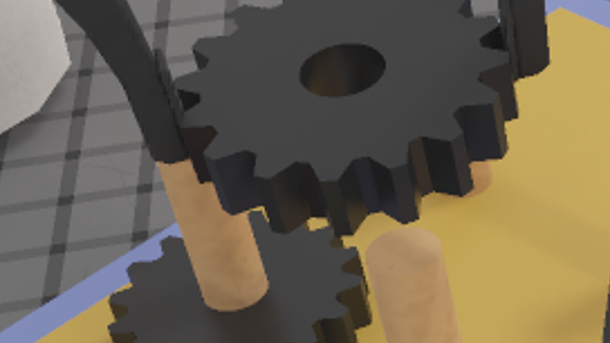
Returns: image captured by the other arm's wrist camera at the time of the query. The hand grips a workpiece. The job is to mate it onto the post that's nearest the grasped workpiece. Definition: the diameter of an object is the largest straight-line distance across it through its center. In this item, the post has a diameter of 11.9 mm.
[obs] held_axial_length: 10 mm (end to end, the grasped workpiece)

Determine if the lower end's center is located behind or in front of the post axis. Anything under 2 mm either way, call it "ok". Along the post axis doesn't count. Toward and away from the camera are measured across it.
in front
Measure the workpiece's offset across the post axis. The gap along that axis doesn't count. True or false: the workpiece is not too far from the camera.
True
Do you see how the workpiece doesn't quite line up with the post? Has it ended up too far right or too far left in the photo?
It's ended up too far left.
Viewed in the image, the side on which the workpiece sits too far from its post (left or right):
Left
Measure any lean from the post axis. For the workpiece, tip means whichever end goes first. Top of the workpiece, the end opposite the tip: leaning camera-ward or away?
Camera-ward
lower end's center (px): [356, 125]
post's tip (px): [402, 251]
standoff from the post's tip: 27.6 mm
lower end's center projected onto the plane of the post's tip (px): [392, 268]
